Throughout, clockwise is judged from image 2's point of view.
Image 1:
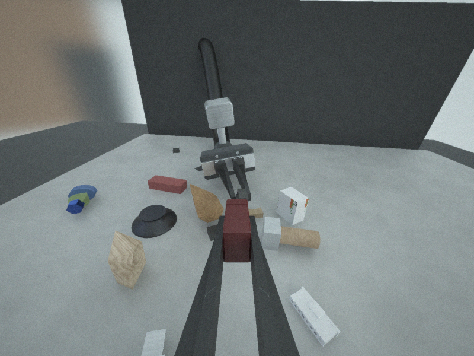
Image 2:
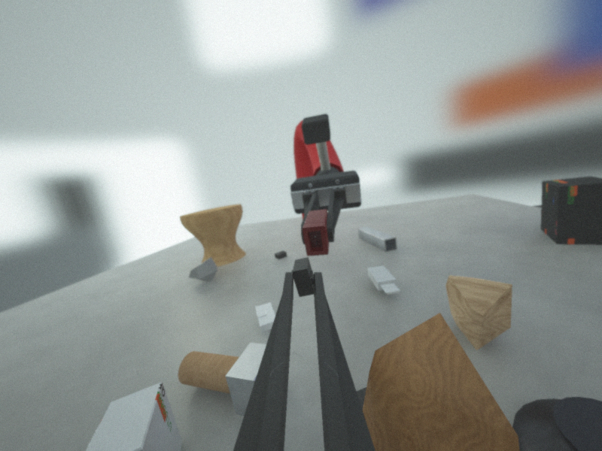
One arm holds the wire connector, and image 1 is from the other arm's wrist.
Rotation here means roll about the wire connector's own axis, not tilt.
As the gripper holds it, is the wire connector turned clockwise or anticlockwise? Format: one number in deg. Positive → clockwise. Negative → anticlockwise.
-15
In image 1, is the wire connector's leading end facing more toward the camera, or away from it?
toward
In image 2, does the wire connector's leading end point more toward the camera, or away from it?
away
